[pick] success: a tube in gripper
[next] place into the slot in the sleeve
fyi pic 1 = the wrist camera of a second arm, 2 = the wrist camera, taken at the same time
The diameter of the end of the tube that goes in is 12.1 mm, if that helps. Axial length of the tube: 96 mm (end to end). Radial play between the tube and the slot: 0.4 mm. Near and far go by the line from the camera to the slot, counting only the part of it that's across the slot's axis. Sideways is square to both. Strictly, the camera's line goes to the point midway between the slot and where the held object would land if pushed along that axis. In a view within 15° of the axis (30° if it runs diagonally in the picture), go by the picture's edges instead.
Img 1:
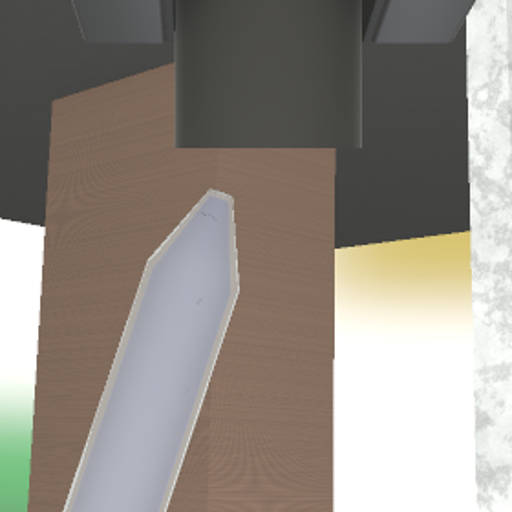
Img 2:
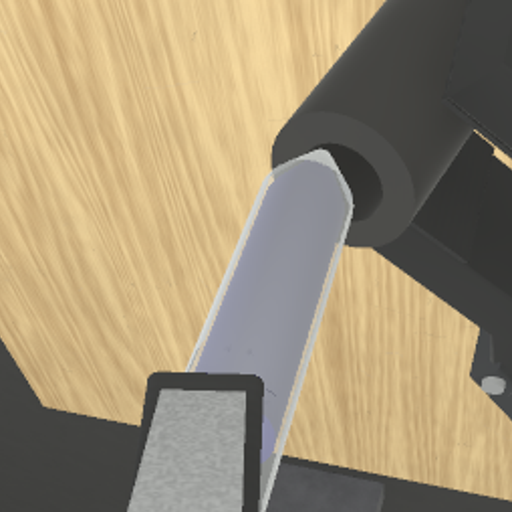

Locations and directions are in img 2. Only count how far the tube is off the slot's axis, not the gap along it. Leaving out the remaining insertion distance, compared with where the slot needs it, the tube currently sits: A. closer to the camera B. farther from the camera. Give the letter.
A
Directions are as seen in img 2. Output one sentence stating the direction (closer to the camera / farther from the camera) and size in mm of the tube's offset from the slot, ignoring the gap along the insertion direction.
The tube is 6.9 mm closer to the camera.
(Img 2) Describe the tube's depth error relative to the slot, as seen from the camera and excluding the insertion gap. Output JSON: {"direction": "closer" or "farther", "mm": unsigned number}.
{"direction": "closer", "mm": 6.9}
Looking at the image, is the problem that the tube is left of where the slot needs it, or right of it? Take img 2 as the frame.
It's left of it.
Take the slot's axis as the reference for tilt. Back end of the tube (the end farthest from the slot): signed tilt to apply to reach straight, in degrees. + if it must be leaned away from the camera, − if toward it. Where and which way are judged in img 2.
17°
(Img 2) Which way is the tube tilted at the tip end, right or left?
Left
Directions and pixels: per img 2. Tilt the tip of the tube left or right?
Right
